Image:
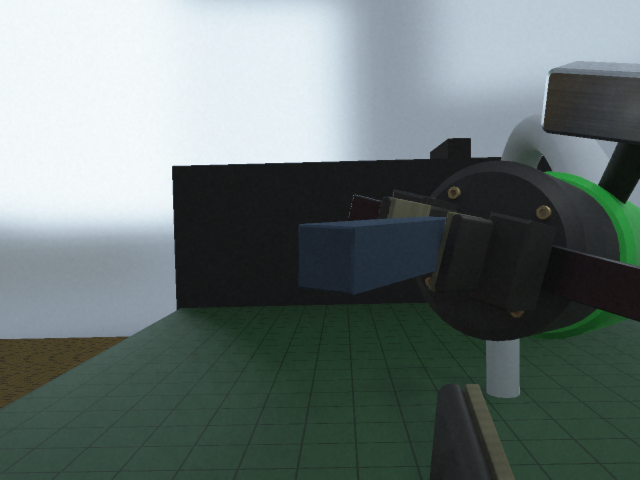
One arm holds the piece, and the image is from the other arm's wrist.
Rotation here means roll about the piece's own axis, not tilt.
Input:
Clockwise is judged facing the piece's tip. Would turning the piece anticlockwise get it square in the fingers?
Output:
No
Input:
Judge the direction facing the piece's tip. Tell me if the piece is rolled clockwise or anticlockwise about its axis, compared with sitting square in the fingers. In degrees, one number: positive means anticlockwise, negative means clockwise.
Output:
+11
